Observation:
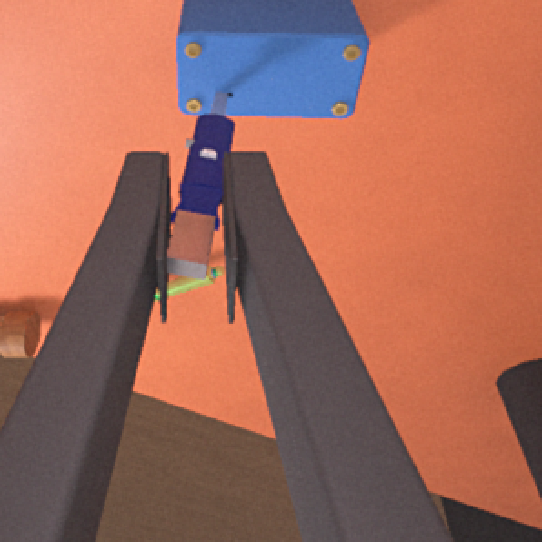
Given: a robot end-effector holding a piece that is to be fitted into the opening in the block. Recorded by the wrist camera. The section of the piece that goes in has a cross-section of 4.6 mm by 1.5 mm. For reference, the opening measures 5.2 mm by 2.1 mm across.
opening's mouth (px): [225, 95]
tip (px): [221, 94]
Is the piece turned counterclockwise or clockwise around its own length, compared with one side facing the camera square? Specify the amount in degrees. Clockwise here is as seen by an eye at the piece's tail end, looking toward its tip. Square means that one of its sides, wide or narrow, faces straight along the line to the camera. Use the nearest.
Unclear from this view: somewhere between 26.0 deg clockwise and 12.0 deg counterclockwise. I'd look again from closer, or from another side.
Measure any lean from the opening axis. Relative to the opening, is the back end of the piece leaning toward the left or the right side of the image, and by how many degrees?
Toward the left side, 6.0 degrees
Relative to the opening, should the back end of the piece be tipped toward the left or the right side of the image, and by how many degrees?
Toward the right side, 6.0 degrees
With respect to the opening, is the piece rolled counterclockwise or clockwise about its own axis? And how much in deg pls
Unclear from this view: somewhere between 14.0 deg clockwise and 24.0 deg counterclockwise. I'd look again from closer, or from another side.
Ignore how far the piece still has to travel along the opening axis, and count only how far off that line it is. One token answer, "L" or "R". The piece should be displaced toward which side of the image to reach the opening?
R
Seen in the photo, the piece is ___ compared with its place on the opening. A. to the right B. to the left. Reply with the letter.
B
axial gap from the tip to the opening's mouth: 0 mm
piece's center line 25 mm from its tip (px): [212, 141]
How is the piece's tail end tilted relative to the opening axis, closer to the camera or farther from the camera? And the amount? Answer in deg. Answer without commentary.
0.3 deg closer
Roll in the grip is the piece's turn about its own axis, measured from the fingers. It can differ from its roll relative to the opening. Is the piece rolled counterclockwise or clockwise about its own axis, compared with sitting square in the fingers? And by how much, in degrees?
Unclear from this view: somewhere between 36.0 deg clockwise and 2.0 deg counterclockwise. I'd look again from closer, or from another side.
